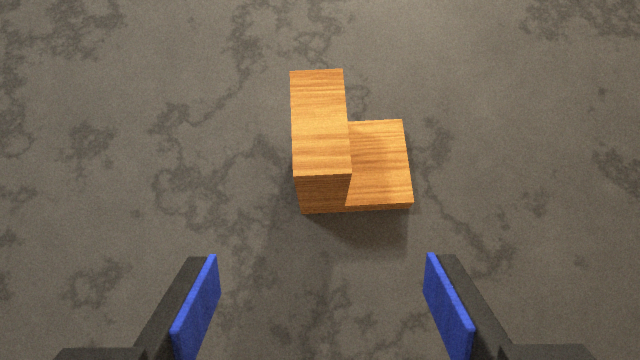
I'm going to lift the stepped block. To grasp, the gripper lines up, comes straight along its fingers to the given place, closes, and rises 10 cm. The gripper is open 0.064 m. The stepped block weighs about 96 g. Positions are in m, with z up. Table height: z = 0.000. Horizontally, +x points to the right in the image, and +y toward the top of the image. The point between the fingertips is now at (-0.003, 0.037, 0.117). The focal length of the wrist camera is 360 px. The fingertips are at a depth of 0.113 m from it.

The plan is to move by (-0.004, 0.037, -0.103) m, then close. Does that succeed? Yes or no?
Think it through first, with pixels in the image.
Open fingertips: (263, 227) and (367, 226)
Their height above the table: 0.014 m
Way in: clear.
Between the pads: nothing. They close 0.008 m to the side of it.
Answer: No
